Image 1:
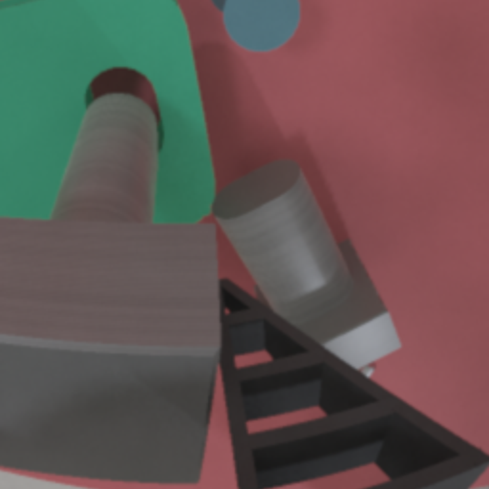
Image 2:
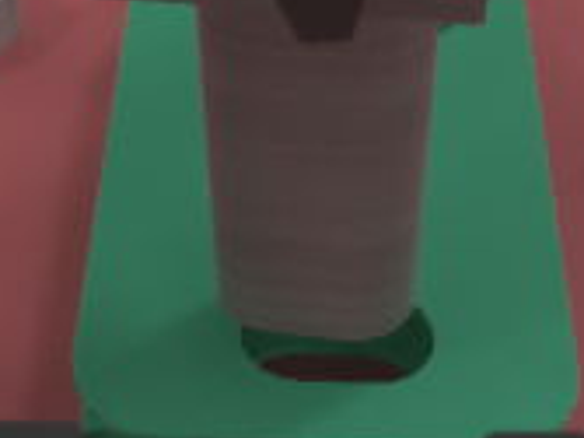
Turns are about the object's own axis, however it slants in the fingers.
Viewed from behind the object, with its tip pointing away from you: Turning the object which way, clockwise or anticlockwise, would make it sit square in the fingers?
Anticlockwise
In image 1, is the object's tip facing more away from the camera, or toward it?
Away
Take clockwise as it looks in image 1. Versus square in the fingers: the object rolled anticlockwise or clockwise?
Clockwise
